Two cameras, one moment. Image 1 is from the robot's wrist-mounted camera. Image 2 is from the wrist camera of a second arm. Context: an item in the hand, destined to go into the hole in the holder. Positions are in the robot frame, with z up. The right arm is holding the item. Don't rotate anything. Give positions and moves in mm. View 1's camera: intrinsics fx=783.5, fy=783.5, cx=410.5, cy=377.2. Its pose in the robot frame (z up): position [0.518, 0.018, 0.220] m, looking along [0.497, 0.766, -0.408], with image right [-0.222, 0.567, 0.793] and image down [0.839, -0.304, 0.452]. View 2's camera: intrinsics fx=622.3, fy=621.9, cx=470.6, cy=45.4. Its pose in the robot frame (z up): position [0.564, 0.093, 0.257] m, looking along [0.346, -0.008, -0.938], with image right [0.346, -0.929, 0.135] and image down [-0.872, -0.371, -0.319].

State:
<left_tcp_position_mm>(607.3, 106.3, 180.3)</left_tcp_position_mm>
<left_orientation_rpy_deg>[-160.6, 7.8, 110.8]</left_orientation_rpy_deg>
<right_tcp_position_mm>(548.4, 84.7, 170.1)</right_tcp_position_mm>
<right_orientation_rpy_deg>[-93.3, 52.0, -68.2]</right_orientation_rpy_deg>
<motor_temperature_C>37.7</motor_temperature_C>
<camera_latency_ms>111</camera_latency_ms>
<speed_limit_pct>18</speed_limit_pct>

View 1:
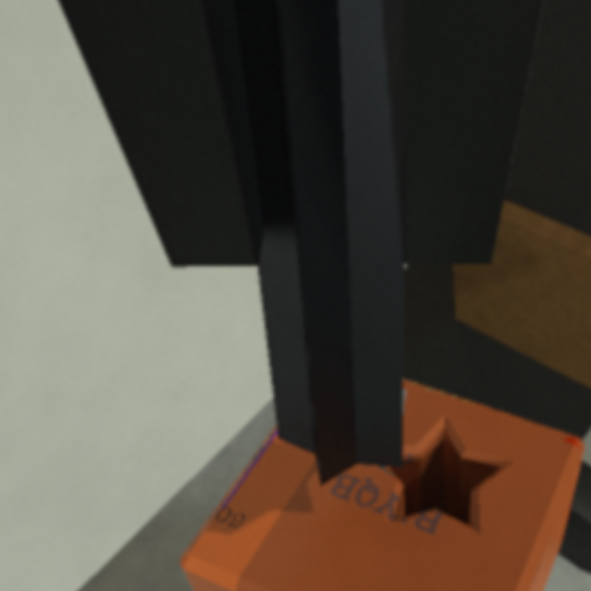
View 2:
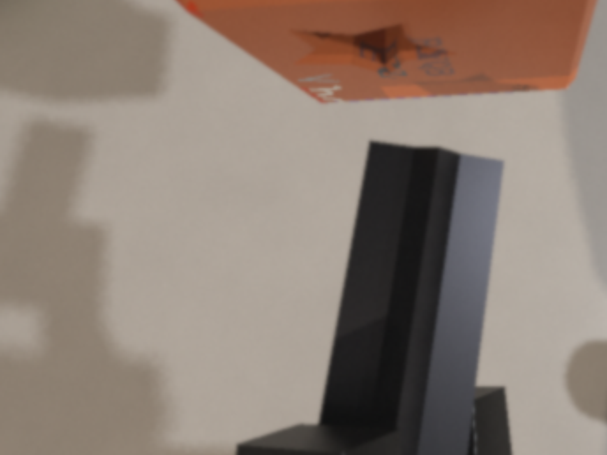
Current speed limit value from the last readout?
18%
